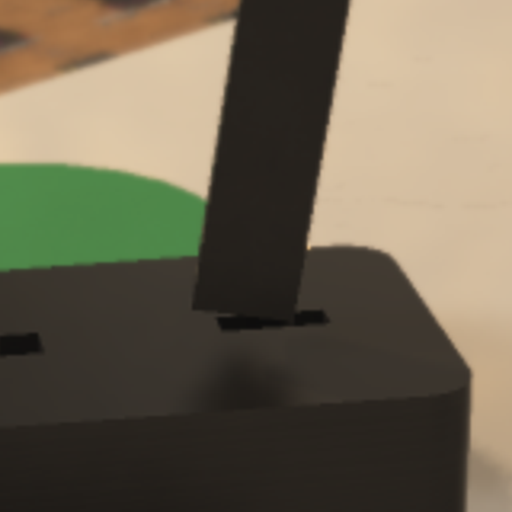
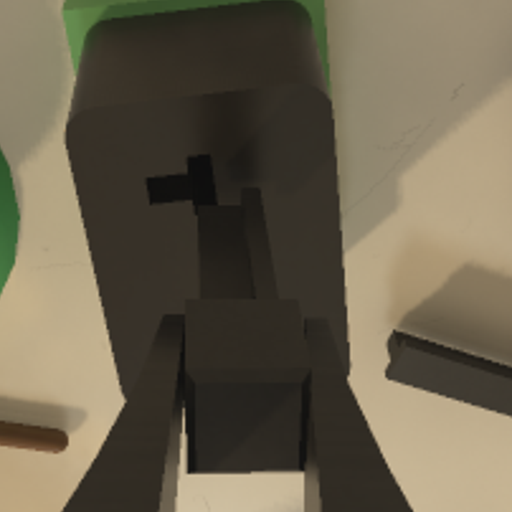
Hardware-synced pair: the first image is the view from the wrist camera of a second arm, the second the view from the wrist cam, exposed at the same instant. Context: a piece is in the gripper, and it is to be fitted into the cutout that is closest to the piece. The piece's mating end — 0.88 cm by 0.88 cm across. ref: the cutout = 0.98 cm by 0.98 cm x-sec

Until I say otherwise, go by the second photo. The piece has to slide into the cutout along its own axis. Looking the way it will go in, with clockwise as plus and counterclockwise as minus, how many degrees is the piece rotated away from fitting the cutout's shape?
+7°

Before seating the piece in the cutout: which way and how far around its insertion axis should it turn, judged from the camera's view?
counterclockwise 7°

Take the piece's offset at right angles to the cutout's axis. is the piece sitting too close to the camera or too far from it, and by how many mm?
too far from the camera, 2.8 mm

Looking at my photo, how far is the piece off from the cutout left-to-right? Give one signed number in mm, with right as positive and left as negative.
+6.7 mm

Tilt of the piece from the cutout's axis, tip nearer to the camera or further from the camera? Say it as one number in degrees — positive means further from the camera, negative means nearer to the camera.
9

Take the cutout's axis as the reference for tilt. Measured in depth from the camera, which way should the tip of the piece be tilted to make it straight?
Toward the camera
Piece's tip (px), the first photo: [240, 297]
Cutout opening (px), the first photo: [266, 308]
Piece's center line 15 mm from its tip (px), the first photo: [267, 135]
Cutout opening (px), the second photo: [181, 187]
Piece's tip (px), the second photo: [228, 217]
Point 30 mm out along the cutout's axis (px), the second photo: [179, 309]
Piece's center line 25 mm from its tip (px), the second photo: [235, 294]
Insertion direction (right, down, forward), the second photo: [-0.04, -0.58, 0.82]
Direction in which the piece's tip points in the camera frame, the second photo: [-0.05, -0.45, 0.89]
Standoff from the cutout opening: 3.7 mm
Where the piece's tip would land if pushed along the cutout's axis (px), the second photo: [227, 203]
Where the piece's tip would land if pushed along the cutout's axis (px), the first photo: [239, 336]
